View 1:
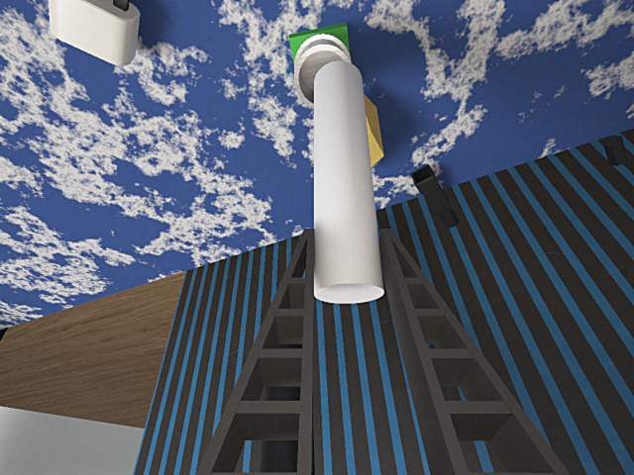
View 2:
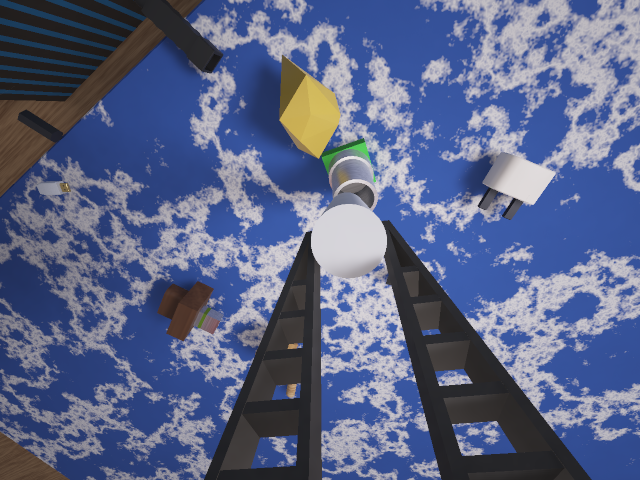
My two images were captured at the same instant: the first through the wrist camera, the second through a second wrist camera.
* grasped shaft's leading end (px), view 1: [338, 84]
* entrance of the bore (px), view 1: [323, 79]
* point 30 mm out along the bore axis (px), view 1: [325, 92]
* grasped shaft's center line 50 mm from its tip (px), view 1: [342, 167]
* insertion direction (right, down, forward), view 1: [0.00, -0.61, 0.80]
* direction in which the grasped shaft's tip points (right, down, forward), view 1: [-0.01, -0.90, 0.44]
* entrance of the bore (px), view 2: [355, 199]
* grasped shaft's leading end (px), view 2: [346, 210]
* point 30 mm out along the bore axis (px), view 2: [360, 225]
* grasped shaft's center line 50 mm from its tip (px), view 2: [347, 220]
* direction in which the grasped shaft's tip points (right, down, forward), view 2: [0.08, -0.19, 0.98]
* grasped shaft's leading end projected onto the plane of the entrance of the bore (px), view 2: [345, 201]
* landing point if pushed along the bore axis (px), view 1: [336, 79]
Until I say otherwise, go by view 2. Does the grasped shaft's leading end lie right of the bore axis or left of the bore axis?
left
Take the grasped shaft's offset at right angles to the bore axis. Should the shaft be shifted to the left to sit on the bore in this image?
No
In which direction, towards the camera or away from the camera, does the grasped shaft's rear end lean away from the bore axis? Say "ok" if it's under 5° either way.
towards
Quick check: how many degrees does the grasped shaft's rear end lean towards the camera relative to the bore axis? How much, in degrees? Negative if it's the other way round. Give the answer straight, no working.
27
